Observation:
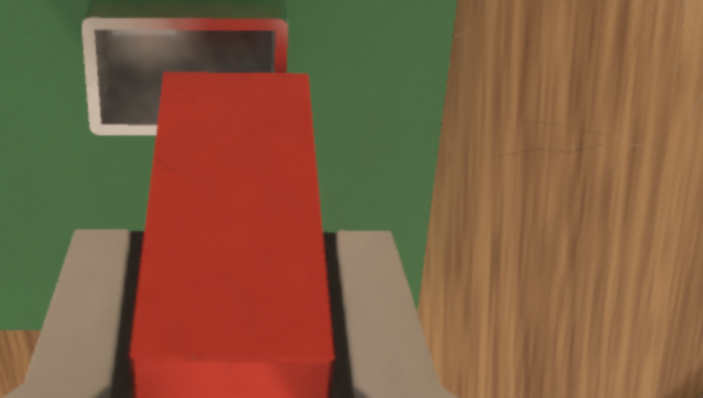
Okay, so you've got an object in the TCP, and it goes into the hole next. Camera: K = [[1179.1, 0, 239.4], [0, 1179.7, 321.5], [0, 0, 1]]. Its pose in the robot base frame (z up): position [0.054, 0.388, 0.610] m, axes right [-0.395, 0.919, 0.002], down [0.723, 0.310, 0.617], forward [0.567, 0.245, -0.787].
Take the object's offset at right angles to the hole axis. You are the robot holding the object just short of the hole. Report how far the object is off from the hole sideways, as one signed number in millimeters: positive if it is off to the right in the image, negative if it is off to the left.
+6.8 mm
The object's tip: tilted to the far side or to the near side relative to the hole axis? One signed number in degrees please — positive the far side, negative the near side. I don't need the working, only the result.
-0.4
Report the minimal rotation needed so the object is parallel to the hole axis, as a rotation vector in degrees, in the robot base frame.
[0, -1, 0]
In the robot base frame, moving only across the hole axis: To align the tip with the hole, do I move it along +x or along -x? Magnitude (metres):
0.0006 m -x
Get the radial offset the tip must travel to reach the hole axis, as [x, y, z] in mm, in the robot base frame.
[-0.6, -7.5, 0.0]
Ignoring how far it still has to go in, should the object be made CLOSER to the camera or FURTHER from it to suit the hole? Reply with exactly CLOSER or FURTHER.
CLOSER
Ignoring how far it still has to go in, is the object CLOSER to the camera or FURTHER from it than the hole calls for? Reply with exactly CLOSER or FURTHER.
FURTHER
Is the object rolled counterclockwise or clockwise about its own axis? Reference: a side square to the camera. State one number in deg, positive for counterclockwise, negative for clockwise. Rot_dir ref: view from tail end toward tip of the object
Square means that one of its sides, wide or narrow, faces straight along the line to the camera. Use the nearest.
0.4
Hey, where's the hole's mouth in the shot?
(186, 78)
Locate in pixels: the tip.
(235, 103)
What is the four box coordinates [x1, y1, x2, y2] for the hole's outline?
[94, 29, 275, 125]
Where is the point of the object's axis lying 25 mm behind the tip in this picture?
(234, 203)
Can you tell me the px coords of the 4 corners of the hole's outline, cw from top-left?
(94, 29), (275, 30), (273, 125), (101, 124)
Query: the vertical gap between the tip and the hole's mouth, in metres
0.0002
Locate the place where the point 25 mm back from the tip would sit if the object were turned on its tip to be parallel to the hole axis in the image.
(235, 202)
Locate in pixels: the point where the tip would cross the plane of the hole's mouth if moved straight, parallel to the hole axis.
(235, 102)
